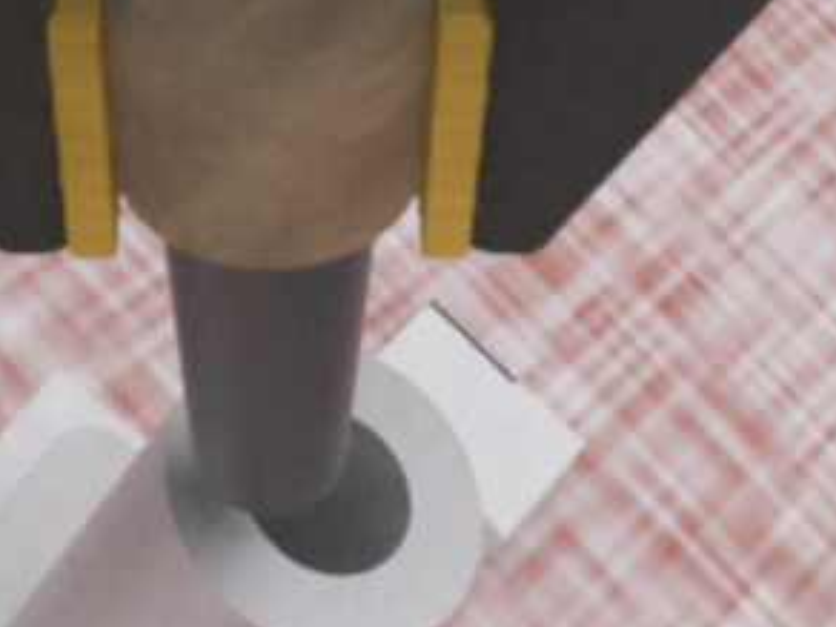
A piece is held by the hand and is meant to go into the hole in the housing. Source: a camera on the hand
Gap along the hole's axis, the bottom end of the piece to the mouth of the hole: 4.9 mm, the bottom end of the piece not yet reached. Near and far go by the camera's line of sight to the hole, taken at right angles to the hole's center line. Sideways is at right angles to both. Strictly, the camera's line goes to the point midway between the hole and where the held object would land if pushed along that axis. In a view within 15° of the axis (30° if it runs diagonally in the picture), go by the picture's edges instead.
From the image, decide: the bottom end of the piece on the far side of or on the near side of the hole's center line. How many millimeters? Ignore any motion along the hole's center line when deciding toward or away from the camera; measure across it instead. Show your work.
Lower end at (269, 452), hole at (327, 489)
Gap along the axis ≈ 4.9 mm
Pushed straight in, it lands at (240, 484)
Its miss has a component of 56.5 px to the near side
Scale that way ≈ 13.18 px/mm
Offset = 56.5 / 13.18 = 4.3 mm
Answer: 4.3 mm to the near side
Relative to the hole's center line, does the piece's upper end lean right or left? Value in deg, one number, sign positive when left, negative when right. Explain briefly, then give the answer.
Lower end at (269, 452)
30 mm back along its center line: (269, 83)
If it were straight, that would be at (493, 200)
The difference has a component of 245.8 px left
At about 20.14 px/mm, that's 245.8 / 20.14 = 12.2 mm
Its upper end leans asin(12.2 / 30) = 24° that way, so its lower end points right
Answer: +24
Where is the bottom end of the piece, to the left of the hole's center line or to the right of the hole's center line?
left
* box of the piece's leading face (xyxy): [192, 393, 346, 515]
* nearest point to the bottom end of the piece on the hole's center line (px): (358, 458)
